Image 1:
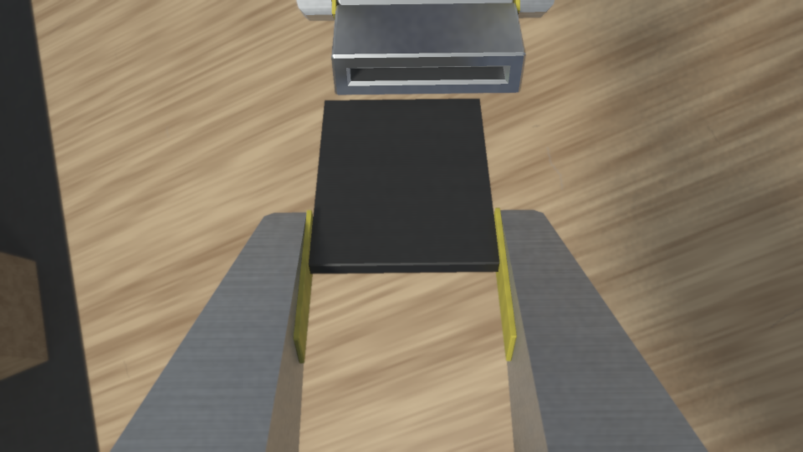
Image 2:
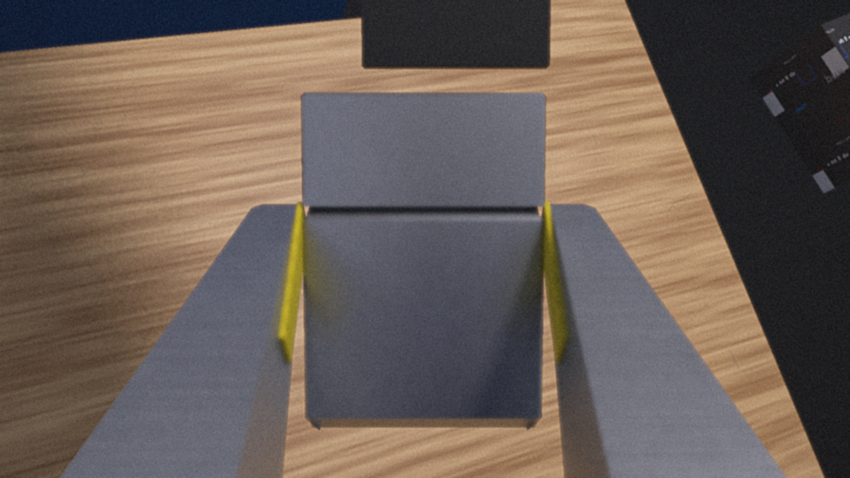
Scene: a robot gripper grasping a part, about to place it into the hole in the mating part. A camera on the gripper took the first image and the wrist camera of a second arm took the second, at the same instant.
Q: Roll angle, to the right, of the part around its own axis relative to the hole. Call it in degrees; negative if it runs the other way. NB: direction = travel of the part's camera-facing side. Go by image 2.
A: 0.0
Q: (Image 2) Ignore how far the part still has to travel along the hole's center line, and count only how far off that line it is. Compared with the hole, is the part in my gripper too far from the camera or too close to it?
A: It's too far from the camera.
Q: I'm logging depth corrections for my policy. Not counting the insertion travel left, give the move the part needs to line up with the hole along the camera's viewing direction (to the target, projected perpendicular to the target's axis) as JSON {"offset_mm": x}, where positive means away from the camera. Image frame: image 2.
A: {"offset_mm": -2}
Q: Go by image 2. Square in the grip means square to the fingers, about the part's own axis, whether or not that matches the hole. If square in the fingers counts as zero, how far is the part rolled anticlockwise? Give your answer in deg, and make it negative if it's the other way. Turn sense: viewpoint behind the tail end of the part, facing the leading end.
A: 0.0
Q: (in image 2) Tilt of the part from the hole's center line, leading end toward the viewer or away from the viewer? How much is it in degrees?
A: 0.0°
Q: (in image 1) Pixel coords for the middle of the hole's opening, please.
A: (428, 75)
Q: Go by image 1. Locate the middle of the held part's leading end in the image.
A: (402, 103)
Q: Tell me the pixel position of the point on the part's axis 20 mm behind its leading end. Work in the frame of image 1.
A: (403, 198)
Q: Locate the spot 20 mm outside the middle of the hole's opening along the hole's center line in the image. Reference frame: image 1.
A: (432, 166)
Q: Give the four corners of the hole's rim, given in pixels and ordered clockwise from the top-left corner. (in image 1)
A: (349, 70), (507, 68), (505, 81), (350, 83)
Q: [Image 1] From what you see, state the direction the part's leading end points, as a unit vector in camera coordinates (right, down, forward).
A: [-0.01, -0.76, 0.65]
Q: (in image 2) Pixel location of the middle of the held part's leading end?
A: (455, 68)
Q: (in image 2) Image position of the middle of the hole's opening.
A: (423, 95)
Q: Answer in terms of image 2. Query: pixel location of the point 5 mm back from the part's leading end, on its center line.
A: (455, 28)
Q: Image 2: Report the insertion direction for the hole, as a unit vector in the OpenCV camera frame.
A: [0.00, 1.00, 0.08]
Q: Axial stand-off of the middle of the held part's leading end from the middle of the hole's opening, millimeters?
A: 4 mm
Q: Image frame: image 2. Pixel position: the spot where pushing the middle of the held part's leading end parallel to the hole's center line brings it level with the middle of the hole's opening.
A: (455, 97)
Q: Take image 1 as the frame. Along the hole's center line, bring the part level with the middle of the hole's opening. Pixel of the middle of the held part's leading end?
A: (402, 88)
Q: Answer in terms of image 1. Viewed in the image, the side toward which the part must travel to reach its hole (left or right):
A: Right
